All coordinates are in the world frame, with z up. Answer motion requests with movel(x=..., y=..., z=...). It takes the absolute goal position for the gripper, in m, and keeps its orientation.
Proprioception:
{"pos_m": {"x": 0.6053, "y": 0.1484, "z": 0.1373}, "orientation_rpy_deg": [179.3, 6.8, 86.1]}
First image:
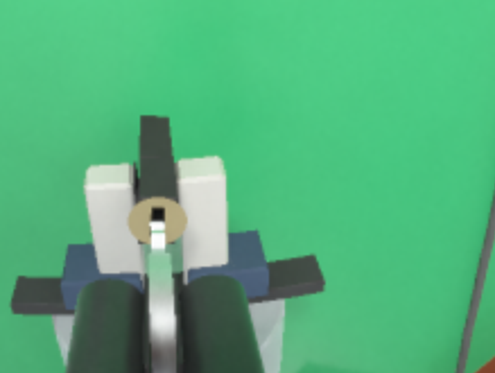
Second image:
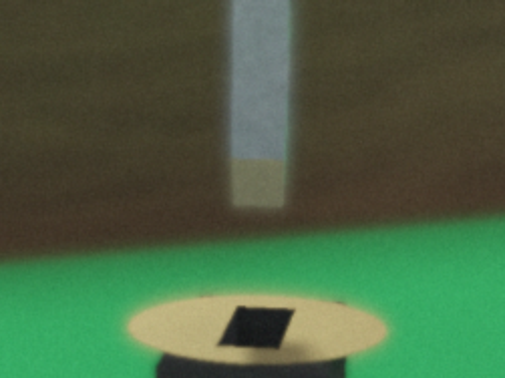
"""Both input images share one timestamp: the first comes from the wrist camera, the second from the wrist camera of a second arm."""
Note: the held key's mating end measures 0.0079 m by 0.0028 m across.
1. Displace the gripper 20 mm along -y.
movel(x=0.6053, y=0.1284, z=0.1373)
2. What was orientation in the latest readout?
[179.3, 6.8, 86.1]
